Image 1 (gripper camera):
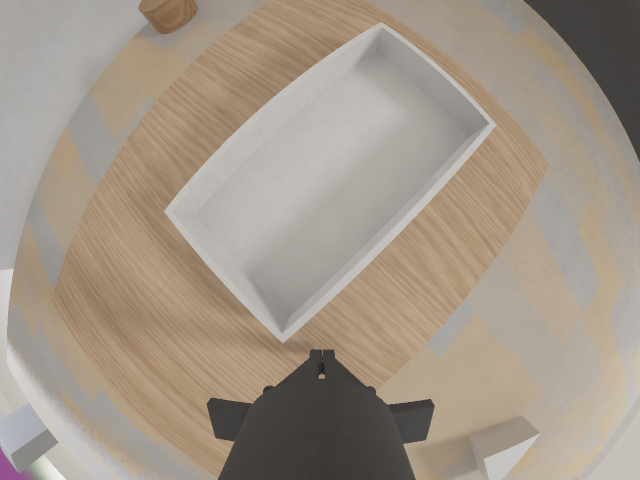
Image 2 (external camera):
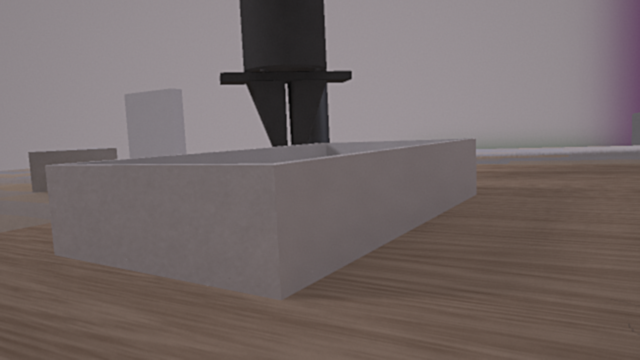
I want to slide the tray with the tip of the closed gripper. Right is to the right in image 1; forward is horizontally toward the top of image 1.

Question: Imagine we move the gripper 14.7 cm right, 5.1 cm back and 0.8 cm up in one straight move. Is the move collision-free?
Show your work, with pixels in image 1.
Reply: Path of the gripper's tip: [322, 354] to [509, 395]
Height above the table: 0.7 cm to 1.5 cm
Nothing is in the way.
Answer: Yes
